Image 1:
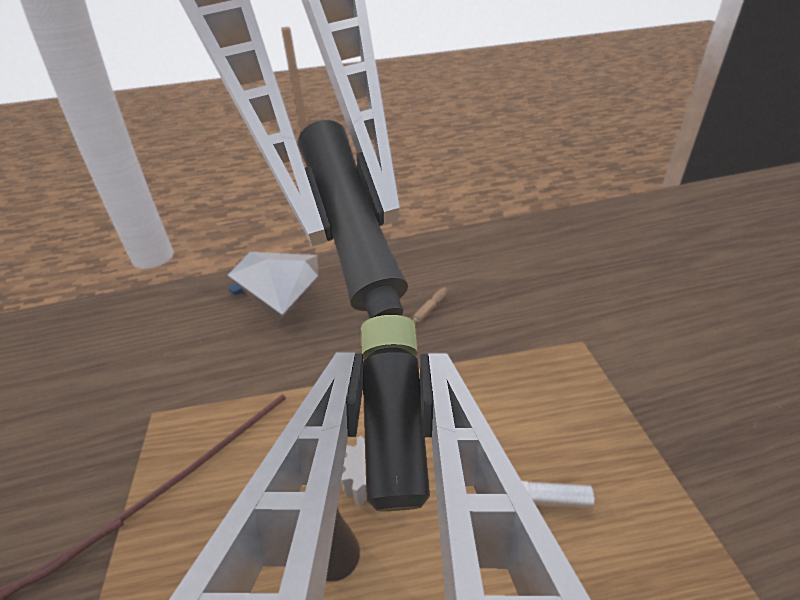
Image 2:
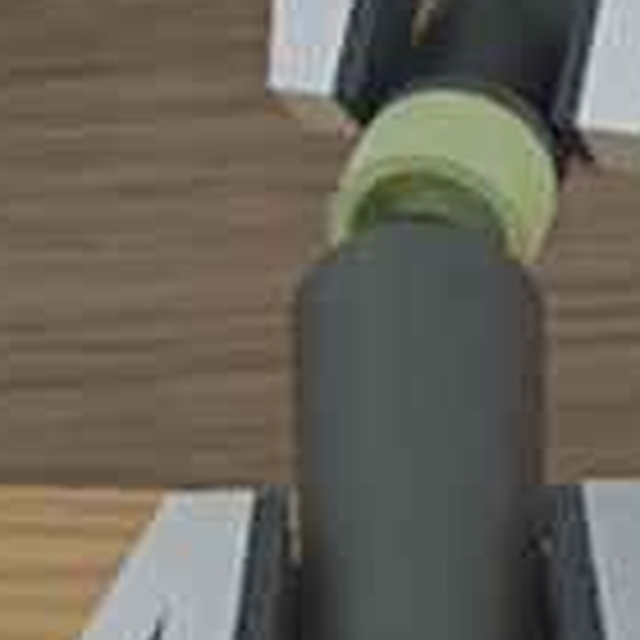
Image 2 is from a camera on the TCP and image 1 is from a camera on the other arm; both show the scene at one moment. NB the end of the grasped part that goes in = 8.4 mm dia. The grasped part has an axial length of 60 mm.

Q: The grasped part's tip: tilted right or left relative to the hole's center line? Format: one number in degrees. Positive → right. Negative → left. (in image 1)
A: 15
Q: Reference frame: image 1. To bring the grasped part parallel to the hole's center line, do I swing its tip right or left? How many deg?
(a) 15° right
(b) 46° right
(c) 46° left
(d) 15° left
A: d
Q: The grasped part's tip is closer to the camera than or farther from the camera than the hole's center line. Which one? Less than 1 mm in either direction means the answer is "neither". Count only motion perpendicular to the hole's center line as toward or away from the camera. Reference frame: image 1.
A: neither
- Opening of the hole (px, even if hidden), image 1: [388, 326]
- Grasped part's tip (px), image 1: [387, 316]
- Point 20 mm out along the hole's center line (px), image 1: [383, 255]
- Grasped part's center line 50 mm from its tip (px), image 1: [331, 165]
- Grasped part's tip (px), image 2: [416, 268]
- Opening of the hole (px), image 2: [428, 242]
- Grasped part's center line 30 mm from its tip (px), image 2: [422, 623]
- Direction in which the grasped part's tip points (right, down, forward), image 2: [-0.01, -0.58, 0.81]
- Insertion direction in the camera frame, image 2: [0.26, -0.59, 0.77]
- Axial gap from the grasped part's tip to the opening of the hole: 2.7 mm
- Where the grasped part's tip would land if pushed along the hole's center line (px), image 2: [428, 243]
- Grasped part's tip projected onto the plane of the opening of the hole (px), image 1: [388, 326]
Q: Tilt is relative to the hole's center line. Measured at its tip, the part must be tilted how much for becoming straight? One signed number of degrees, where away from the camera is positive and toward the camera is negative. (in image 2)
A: -7°
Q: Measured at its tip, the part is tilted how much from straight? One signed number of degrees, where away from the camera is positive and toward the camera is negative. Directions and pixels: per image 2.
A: +7°
